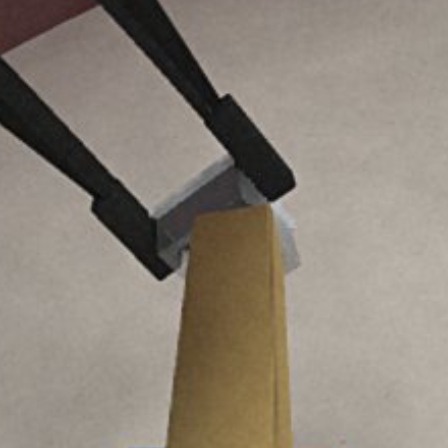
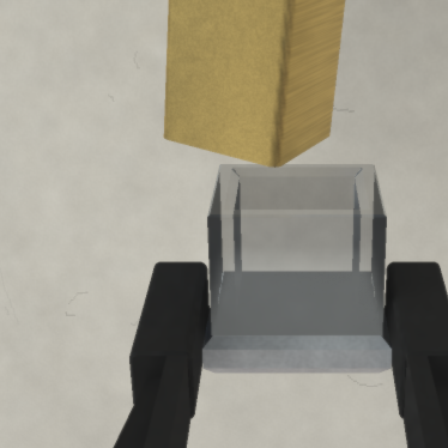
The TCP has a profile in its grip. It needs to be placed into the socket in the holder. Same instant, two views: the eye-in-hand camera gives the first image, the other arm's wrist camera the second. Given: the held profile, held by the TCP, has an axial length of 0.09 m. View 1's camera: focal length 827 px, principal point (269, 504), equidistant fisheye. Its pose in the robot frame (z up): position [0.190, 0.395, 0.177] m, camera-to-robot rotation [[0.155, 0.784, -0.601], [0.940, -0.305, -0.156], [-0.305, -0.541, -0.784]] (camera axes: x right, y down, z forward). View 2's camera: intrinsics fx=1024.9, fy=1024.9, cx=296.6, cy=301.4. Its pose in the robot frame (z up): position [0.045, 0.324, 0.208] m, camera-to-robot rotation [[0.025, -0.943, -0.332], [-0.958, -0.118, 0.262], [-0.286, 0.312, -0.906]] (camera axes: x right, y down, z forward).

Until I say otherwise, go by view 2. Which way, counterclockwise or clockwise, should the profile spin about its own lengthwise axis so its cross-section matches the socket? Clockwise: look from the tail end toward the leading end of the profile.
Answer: counterclockwise

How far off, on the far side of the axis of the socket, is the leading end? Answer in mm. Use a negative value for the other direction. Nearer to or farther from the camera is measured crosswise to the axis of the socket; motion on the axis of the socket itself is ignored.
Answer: -8.1

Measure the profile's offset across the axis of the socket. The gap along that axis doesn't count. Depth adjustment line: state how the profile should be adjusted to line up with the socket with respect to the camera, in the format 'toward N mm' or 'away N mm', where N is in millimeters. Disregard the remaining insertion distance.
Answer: away 8.1 mm

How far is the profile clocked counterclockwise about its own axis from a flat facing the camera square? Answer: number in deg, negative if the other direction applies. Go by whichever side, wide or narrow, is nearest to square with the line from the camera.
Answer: -27

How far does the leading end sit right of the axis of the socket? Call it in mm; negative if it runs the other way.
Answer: -7.7

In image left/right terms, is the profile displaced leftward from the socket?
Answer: Yes

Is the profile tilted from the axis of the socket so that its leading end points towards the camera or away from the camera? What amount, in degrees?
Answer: away, 4°

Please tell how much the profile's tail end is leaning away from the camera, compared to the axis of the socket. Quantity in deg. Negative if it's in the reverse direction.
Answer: -4

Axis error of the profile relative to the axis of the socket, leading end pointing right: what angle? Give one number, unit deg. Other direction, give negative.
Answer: -5

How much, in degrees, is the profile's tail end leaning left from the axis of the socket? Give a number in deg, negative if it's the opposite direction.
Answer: -5
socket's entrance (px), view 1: (230, 259)
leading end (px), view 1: (239, 243)
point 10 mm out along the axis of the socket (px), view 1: (234, 278)
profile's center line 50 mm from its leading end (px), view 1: (235, 364)
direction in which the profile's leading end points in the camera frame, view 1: [-0.01, -0.74, 0.67]
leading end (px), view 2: (248, 136)
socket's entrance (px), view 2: (297, 187)
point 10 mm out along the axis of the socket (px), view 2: (297, 128)
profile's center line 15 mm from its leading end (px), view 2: (256, 40)
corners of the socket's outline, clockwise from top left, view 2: (239, 169), (354, 169), (361, 207), (232, 207)
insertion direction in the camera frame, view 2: [0.00, 0.91, 0.41]
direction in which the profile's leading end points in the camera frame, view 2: [-0.09, 0.88, 0.47]
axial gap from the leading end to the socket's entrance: 11.0 mm
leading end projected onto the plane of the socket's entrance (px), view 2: (250, 203)
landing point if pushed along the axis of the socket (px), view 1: (234, 223)

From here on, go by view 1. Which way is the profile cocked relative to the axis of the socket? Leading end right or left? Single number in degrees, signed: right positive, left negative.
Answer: 7

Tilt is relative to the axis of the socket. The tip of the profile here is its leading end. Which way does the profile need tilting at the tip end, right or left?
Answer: Left
